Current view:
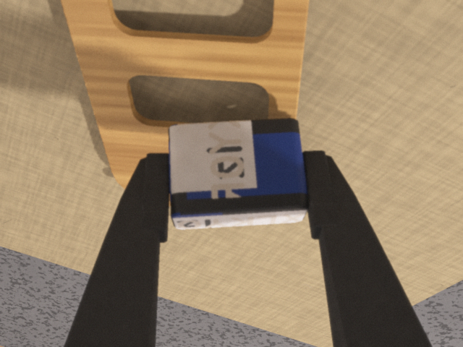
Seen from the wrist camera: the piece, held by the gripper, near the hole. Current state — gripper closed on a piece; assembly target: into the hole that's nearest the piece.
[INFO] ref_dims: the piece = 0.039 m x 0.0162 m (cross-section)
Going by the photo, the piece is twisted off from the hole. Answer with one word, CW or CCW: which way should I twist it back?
CCW
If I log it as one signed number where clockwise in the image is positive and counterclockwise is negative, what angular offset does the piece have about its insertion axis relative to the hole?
2°
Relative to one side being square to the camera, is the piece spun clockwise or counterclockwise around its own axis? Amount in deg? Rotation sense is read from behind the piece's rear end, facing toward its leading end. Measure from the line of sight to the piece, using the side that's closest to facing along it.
2 deg clockwise
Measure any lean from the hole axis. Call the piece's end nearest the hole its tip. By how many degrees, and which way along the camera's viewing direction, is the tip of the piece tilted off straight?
17° toward the camera
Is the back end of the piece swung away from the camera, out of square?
Yes
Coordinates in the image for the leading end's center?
(233, 131)
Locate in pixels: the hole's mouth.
(198, 105)
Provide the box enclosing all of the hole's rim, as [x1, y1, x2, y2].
[123, 73, 269, 135]
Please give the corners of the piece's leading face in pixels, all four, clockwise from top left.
(169, 124), (297, 117), (291, 138), (174, 145)
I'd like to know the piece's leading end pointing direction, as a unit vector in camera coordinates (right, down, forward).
[-0.07, -0.93, 0.35]
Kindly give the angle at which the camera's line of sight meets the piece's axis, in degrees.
65
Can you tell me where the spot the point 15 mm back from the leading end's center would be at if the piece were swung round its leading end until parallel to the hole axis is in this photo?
(227, 169)
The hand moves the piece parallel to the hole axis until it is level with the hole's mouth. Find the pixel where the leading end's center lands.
(237, 109)
